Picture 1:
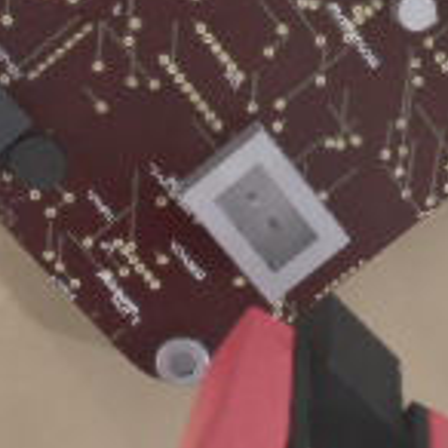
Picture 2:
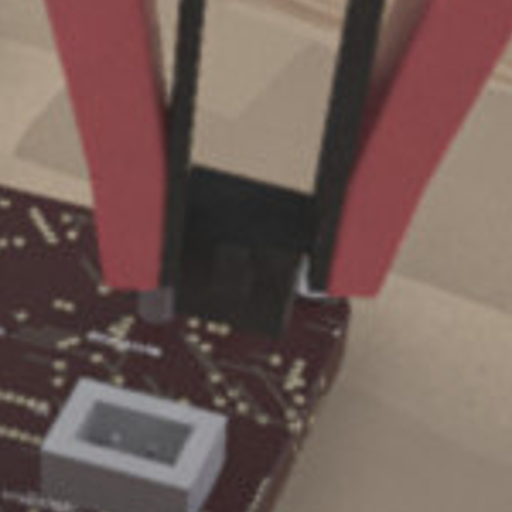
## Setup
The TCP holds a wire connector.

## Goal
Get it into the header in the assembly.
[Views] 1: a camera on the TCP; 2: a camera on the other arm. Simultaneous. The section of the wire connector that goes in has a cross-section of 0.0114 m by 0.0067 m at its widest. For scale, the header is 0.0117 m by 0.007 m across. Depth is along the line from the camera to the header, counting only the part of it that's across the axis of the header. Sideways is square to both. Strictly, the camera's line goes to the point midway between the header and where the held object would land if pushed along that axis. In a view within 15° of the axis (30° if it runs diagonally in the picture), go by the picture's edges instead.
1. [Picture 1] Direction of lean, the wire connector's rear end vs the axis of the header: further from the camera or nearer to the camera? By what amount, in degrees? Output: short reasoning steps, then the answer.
Leading end at (342, 341)
10 mm back along its center line: (342, 395)
If it were straight, that would be at (357, 373)
The difference has a component of 15.5 px further from the camera
At about 9.18 px/mm, that's 15.5 / 9.18 = 1.7 mm
Its rear end leans asin(1.7 / 10) = 10° that way, so its leading end points nearer to the camera
Answer: further, 10°

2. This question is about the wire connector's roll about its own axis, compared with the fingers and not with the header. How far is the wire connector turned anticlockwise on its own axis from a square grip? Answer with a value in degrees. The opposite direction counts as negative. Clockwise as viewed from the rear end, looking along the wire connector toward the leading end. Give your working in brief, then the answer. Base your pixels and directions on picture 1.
Across its leading end, its midline runs from (318, 358) to (366, 324)
Square in the fingers, that would run from (325, 363) to (360, 319)
So it's rolled about 15° clockwise
Answer: -15

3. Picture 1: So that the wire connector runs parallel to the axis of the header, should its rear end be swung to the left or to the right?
right

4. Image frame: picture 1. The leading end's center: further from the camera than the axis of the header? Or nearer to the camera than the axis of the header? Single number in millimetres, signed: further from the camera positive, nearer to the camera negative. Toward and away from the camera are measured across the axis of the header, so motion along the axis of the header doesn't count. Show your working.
Picture 1: leading end at (342, 341), header at (266, 219)
Picture 2: leading end at (234, 301), header at (134, 432)
Let g be the gap along the axis, d the offset away from picture 1's camera, and s the offset to the right in picture 1
s ≈ 1.9 mm
In picture 1 it looks 15.0 mm out along the axis: 0.25 g + 0.97 d - 0.02 s = 15.0
In picture 2 it looks 13.4 mm out along the axis: 0.74 g - 0.36 d + 0.57 s = 13.4
Solving: g = 21.5 mm, d = 10.0 mm
Answer: +10.0
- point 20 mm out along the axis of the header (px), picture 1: (286, 263)
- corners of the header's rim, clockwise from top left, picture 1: (212, 200), (259, 162), (319, 238), (274, 274)
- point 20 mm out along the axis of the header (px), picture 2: (140, 286)
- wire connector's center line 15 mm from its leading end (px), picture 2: (247, 210)
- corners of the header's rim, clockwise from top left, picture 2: (95, 399), (195, 425), (174, 467), (72, 439)
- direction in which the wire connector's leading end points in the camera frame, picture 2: [0.00, 0.39, 0.92]
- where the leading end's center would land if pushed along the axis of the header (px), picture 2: (221, 459)
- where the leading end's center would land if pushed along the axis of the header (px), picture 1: (315, 285)

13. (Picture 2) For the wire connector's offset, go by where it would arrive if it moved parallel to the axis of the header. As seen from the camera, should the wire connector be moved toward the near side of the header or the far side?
far

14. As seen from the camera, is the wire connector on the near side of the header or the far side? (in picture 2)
near

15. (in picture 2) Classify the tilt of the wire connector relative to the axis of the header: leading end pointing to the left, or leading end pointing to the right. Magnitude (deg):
left, 1°

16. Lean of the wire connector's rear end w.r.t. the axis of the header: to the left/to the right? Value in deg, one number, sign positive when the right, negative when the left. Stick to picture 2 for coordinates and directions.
+1
